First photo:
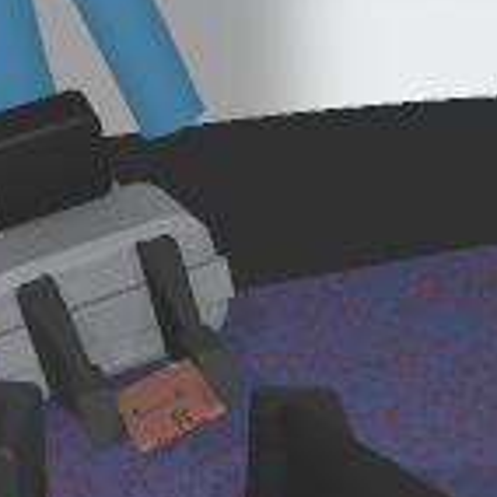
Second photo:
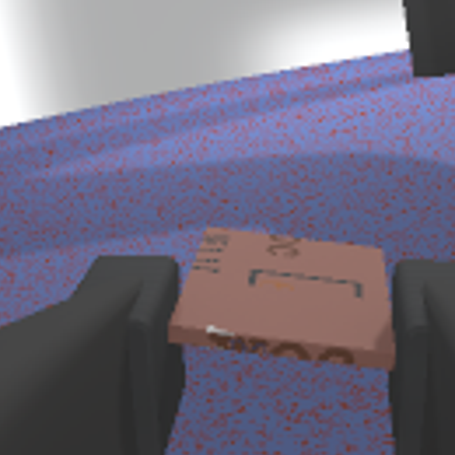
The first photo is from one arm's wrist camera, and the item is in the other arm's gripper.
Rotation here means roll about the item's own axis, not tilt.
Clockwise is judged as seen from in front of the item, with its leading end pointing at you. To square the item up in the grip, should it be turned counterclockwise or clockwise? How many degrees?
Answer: 7° clockwise

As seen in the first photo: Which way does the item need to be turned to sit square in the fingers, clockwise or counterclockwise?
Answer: Clockwise

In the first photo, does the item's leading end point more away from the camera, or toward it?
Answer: Toward

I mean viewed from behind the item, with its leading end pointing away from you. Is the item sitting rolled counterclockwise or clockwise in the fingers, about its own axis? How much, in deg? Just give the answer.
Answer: 7° clockwise
